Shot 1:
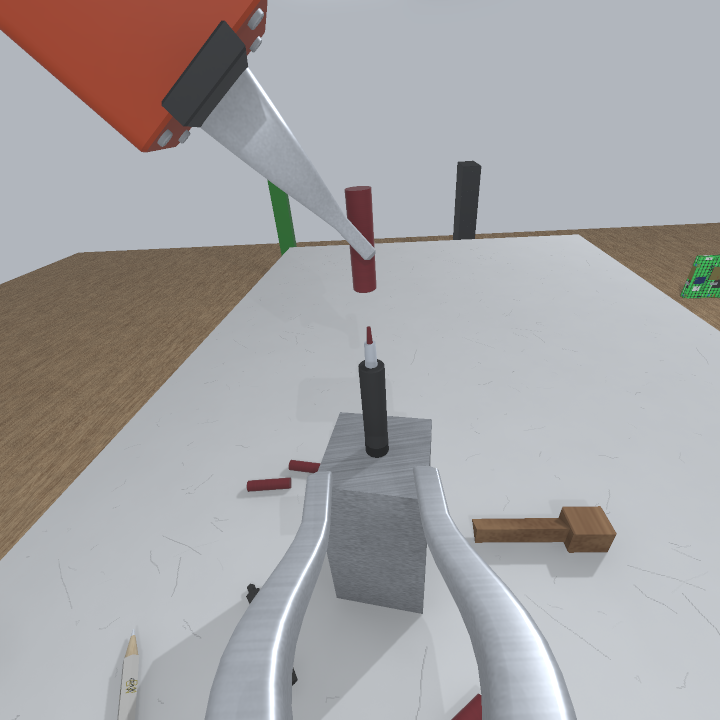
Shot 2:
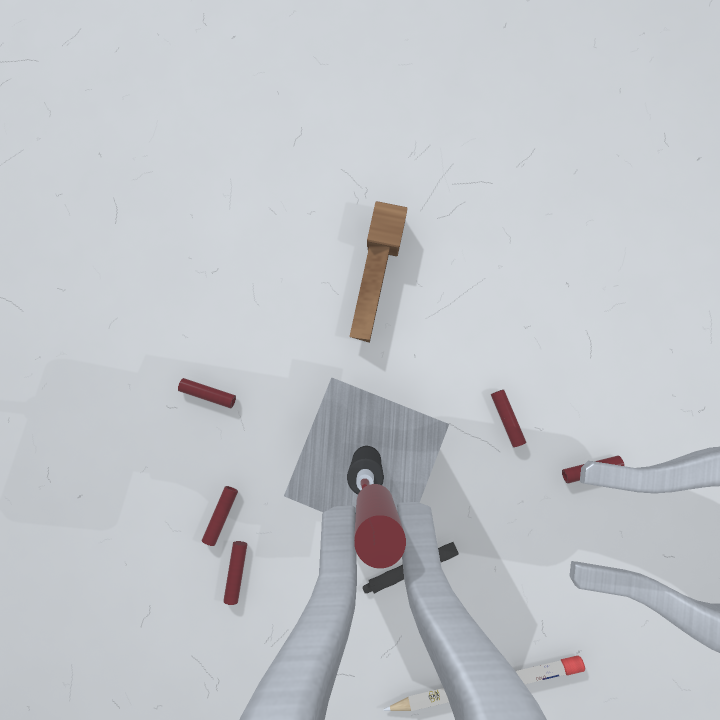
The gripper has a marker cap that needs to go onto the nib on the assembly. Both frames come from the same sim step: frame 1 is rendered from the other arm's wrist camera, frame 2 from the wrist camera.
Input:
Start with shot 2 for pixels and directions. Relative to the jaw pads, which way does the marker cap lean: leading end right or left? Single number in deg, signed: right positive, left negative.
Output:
-1
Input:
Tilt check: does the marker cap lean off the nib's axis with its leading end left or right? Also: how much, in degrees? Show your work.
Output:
Leading end at (374, 502)
30 mm back along its center line: (378, 529)
If it were straight, that would be at (375, 528)
The difference has a component of 2.5 px right
At about 4.64 px/mm, that's 2.5 / 4.64 = 0.5 mm
Its back end leans asin(0.5 / 30) = 1° that way, so its leading end points left
Answer: Left, 1°
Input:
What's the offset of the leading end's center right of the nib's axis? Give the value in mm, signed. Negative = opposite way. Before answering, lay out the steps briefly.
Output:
Leading end at (374, 502), nib at (364, 487)
Gap along the axis ≈ 20.5 mm
Pushed straight on, it lands at (374, 490)
Its miss has a component of 9.7 px right
Scale that way ≈ 3.17 px/mm
Offset = 9.7 / 3.17 = 3.1 mm
Answer: 3.1
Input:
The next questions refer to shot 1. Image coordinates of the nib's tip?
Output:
(368, 327)
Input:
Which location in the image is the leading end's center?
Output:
(364, 288)
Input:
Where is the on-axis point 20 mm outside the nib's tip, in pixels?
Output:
(365, 286)
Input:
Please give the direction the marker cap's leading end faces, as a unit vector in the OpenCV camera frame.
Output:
[0.07, 0.83, 0.55]
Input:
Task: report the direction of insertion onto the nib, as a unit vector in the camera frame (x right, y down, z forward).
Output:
[0.07, 0.84, 0.54]
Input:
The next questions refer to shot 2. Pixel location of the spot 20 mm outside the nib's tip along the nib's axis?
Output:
(363, 498)
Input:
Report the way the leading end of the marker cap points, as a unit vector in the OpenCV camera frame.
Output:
[0.00, 0.09, 1.00]
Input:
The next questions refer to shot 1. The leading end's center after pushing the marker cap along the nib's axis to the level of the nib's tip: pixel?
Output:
(367, 330)
